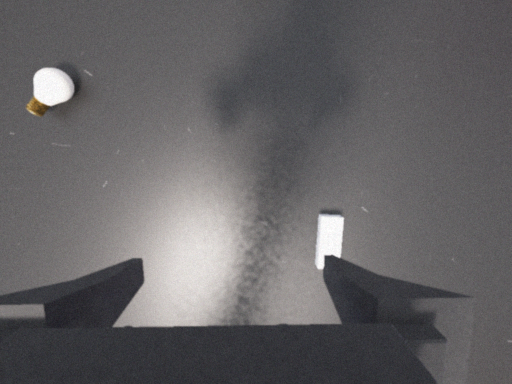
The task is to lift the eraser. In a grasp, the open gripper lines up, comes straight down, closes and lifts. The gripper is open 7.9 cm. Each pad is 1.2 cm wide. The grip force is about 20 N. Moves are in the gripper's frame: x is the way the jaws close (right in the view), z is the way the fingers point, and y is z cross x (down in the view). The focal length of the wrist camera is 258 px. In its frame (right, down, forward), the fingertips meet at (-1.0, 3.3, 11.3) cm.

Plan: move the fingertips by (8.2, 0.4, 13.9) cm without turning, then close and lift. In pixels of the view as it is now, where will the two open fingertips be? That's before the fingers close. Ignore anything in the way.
(291, 208) and (372, 206)

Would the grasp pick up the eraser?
No.
